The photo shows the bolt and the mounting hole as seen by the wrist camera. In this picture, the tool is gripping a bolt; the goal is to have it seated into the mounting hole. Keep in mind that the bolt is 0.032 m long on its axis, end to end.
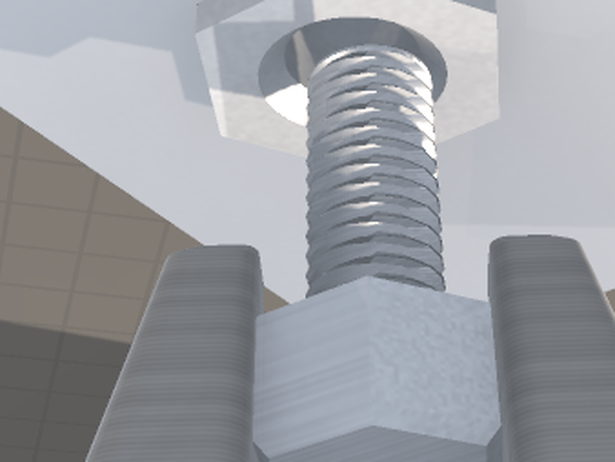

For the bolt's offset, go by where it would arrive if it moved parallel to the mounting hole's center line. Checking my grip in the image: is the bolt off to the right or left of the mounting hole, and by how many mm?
Right, 1 mm
